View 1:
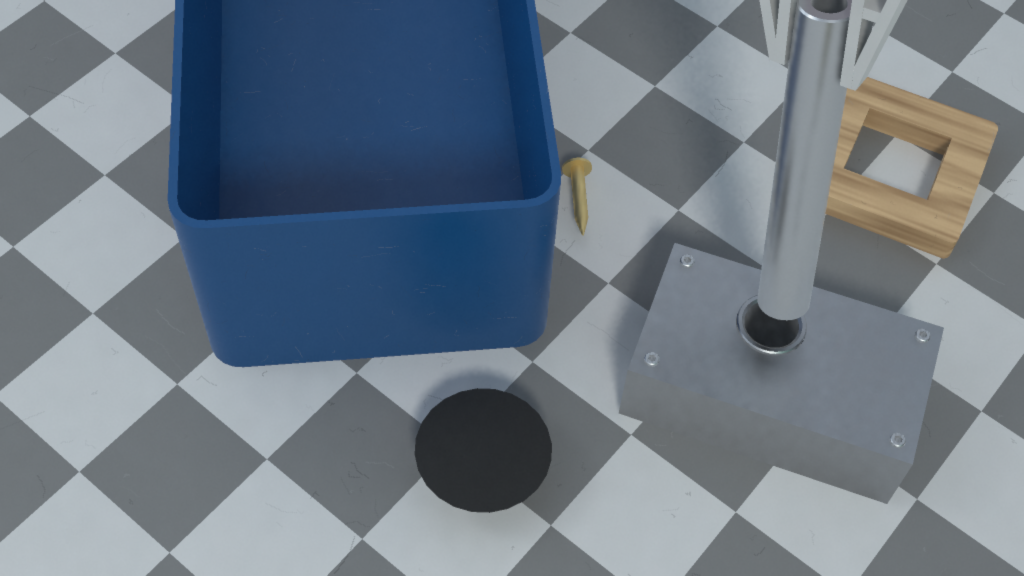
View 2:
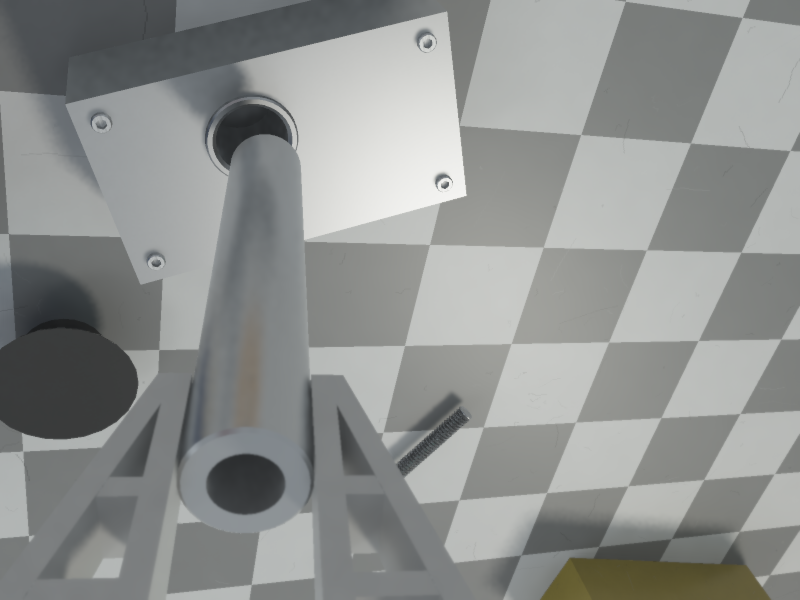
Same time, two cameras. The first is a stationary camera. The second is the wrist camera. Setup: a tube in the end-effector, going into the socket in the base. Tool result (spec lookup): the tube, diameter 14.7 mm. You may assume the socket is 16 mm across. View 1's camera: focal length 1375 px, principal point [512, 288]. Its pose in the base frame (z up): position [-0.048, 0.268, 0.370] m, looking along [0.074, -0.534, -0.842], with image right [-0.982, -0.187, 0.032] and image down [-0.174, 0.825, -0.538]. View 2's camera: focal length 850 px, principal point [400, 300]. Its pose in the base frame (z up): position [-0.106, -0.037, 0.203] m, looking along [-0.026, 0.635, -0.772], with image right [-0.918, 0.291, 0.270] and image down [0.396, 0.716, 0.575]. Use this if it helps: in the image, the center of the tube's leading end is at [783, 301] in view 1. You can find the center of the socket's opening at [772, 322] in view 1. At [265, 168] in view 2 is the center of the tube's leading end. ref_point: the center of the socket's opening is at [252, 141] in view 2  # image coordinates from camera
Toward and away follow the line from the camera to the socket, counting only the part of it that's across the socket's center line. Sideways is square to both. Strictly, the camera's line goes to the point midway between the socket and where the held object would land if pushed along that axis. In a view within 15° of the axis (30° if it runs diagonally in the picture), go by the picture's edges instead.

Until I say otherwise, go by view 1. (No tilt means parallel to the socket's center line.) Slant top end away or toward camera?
toward

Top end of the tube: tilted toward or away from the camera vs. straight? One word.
away

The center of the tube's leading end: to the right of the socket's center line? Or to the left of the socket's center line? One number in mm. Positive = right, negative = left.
1

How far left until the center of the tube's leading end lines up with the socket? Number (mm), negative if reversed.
1

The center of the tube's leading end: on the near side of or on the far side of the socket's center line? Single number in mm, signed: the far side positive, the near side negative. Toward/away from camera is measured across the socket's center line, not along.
0

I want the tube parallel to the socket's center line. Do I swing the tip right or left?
Left

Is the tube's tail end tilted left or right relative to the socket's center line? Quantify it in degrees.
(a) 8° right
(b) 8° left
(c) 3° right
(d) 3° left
b
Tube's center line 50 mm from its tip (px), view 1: [803, 168]
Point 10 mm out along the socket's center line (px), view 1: [778, 304]
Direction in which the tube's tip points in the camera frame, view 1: [0.04, 0.69, 0.72]
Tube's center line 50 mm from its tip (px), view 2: [259, 274]
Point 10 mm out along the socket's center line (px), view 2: [259, 161]
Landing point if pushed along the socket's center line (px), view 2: [257, 141]
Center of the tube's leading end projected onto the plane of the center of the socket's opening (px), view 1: [774, 324]
